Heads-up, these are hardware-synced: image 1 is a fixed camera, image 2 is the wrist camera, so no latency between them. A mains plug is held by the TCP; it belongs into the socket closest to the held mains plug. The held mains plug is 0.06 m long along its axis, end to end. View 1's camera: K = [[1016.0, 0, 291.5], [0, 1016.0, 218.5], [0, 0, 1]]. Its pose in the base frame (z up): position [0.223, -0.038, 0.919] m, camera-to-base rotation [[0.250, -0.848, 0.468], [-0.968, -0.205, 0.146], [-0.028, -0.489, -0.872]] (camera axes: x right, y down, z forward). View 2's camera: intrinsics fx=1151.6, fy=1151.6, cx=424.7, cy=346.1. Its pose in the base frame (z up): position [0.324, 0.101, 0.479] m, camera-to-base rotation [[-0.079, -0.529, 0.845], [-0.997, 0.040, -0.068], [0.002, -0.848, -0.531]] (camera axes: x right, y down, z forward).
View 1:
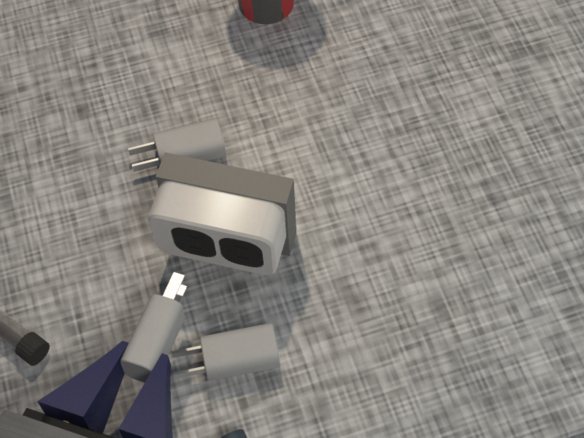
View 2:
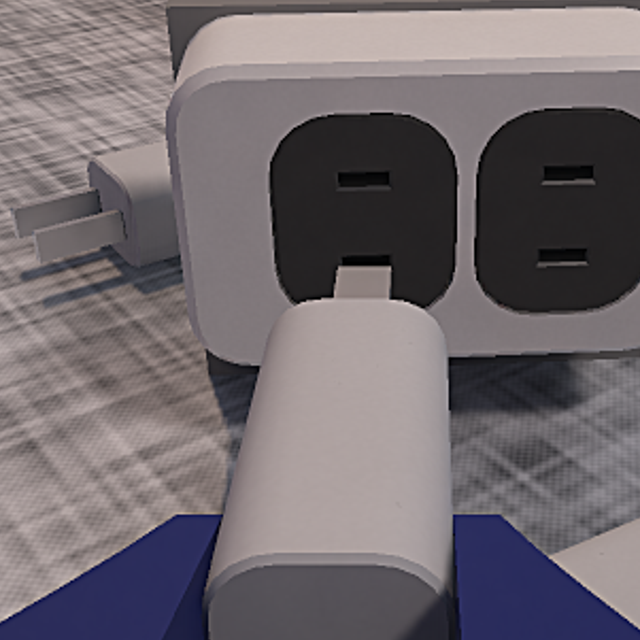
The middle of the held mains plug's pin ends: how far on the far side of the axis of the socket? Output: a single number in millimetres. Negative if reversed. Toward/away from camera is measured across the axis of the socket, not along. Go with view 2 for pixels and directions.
1.6
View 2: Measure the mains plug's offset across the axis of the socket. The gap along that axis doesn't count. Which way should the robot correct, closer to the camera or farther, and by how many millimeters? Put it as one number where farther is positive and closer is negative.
-1.6 mm
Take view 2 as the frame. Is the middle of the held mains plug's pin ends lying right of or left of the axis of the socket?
Left
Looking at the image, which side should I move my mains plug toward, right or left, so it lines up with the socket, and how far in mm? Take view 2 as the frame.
Right, 0.8 mm
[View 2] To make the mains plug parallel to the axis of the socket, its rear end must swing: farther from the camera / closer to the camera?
Farther
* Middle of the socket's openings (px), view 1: (193, 242)
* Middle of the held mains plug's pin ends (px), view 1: (180, 279)
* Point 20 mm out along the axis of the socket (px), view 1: (183, 273)
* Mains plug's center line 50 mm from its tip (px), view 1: (145, 357)
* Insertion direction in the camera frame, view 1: [0.25, -0.85, 0.47]
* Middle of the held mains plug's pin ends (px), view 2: (366, 318)
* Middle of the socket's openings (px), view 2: (365, 223)
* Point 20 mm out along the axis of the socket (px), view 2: (370, 294)
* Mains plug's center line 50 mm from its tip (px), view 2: (339, 594)
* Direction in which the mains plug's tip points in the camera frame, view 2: [0.00, -0.49, 0.87]
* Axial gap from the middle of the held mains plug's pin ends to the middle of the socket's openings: 23.2 mm
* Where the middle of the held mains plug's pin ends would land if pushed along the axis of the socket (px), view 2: (360, 233)
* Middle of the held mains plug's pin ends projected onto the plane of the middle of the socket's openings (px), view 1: (192, 243)
